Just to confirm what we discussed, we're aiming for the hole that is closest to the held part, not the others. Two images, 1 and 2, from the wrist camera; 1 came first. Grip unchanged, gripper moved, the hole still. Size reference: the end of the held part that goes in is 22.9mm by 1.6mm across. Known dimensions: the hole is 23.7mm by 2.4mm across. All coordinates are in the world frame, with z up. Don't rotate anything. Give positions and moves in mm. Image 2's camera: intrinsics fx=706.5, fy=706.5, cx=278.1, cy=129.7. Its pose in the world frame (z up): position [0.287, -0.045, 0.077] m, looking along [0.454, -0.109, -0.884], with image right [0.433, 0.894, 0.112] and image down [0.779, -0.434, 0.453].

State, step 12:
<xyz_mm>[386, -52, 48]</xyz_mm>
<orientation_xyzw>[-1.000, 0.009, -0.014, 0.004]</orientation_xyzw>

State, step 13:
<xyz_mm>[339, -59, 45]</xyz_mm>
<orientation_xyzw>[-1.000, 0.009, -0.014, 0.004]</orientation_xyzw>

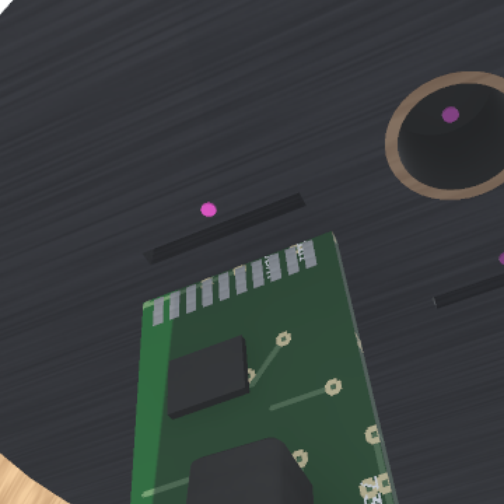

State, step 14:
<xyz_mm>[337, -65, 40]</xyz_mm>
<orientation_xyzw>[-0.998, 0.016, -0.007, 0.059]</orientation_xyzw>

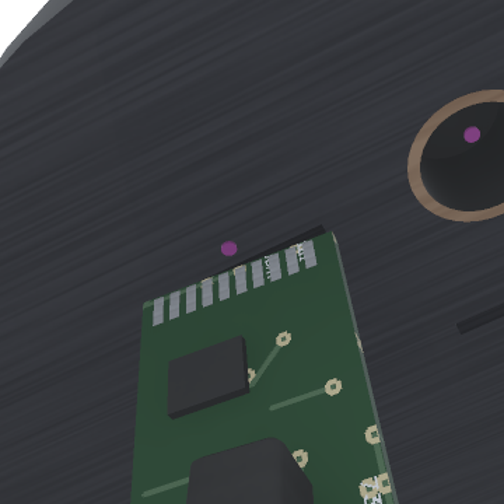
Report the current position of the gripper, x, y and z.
[337, -65, 40]

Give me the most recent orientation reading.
[-0.998, 0.016, -0.007, 0.059]

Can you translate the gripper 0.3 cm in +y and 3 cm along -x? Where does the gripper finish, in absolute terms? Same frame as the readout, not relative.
[307, -62, 40]
